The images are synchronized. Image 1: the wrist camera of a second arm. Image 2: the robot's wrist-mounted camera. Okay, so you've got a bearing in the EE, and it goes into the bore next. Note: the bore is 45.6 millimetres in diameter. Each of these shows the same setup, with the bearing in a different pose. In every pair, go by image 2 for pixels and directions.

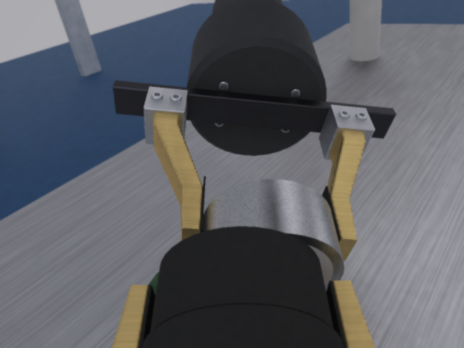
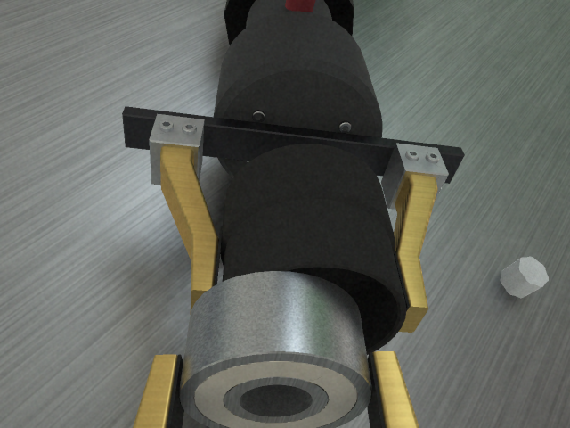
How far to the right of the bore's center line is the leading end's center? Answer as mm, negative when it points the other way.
-10.0
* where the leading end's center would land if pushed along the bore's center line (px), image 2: (275, 323)

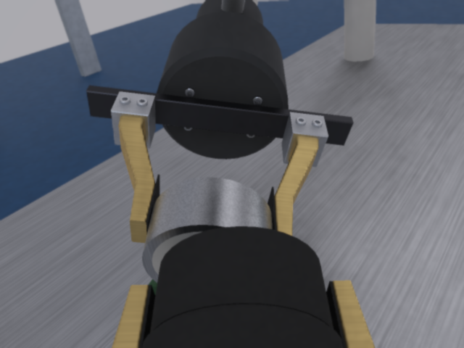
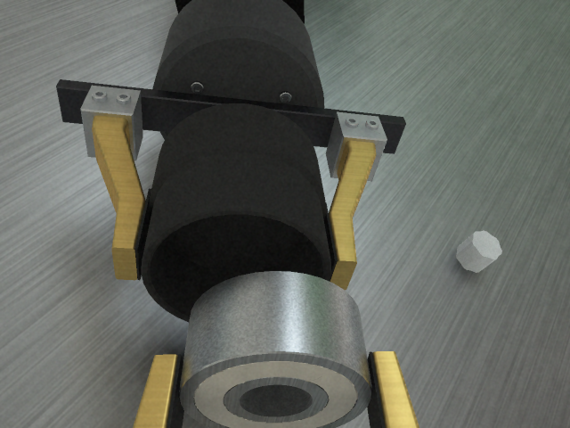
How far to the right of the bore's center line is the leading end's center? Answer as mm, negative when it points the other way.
+9.6
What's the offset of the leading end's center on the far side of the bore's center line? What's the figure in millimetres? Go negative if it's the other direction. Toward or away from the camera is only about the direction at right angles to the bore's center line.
+9.7
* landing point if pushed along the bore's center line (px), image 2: (274, 299)

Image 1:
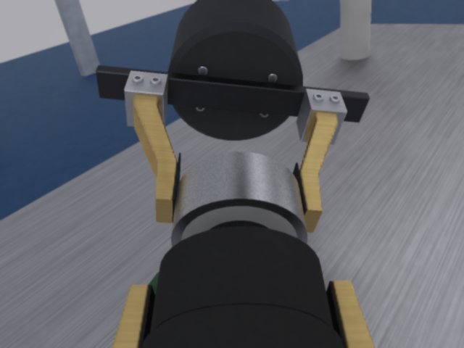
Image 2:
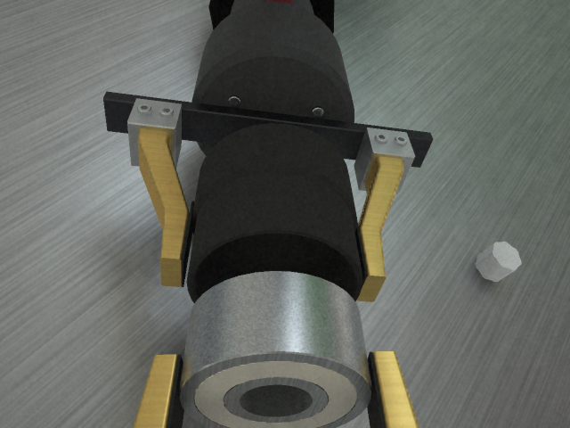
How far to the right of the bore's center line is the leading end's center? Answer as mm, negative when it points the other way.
0.0
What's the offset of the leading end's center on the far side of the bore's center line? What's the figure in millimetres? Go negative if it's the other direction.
0.0
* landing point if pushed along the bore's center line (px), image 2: (275, 289)

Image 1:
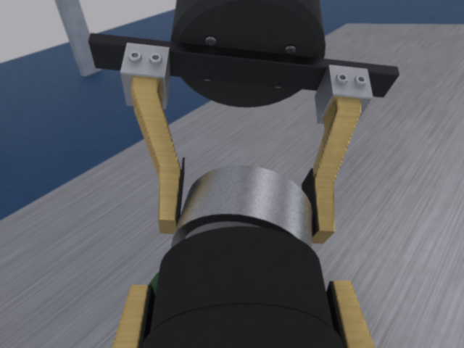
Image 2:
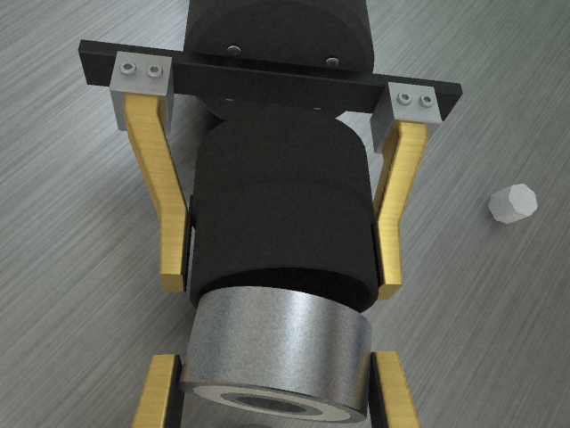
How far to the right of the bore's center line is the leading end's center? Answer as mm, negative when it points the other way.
0.0
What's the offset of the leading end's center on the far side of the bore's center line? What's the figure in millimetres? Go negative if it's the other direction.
-0.1
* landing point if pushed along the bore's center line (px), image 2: (284, 302)
